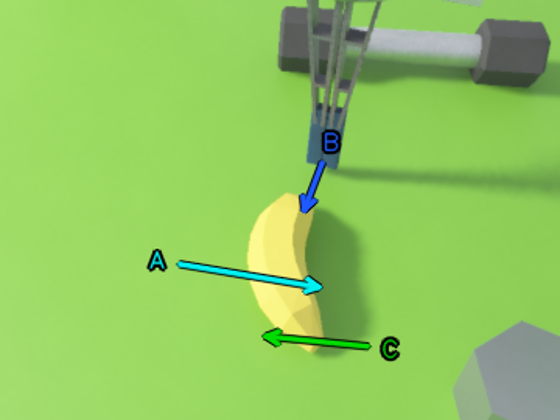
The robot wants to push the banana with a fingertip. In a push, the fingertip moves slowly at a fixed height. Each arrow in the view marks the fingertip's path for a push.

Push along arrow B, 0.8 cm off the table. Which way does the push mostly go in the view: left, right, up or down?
down

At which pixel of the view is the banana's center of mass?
(284, 259)

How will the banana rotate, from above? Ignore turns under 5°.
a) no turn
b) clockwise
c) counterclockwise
a
